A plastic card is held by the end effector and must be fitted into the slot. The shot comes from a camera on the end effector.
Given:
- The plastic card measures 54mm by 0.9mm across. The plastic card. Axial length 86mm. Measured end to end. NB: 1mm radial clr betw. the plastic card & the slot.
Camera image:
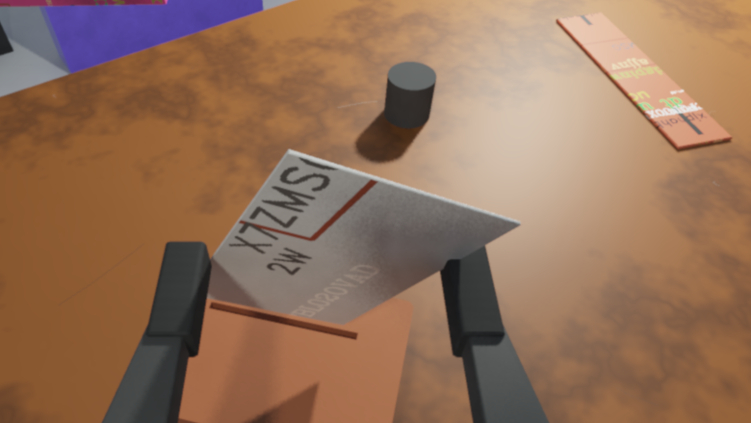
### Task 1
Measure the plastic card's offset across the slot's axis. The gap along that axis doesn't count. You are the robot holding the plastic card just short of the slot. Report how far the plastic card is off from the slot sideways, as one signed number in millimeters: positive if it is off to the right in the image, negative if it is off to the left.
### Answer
-4.0 mm
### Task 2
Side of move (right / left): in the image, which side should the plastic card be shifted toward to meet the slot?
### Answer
Right
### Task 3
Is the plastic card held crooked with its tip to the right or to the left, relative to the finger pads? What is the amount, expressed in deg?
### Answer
Left, 25°
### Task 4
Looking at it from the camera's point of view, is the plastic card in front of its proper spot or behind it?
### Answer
front
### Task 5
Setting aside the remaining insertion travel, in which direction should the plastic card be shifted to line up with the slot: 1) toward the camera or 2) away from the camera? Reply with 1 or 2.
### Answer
2
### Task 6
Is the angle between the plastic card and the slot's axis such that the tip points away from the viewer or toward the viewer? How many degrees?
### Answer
Away, 20°
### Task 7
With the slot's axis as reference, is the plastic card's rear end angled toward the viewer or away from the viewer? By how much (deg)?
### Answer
Toward, 20°
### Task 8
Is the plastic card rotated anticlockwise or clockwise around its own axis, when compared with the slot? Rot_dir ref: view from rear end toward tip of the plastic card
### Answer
Anticlockwise
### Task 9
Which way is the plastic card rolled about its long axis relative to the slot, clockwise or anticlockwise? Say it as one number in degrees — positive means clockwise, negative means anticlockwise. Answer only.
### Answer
-14
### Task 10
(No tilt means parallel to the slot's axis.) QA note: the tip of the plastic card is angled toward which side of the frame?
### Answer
Left
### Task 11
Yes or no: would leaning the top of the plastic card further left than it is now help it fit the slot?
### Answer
yes
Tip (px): (269, 309)
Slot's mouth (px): (282, 320)
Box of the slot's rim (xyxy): [208, 301, 358, 339]
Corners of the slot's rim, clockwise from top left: (211, 301), (358, 333), (356, 339), (208, 308)
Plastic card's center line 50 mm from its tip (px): (336, 254)
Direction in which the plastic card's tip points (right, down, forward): [-0.42, 0.33, 0.84]
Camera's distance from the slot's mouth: 20.9 cm
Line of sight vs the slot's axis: 33°
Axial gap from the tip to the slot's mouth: 21.2 mm
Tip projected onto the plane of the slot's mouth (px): (273, 342)
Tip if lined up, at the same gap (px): (278, 286)
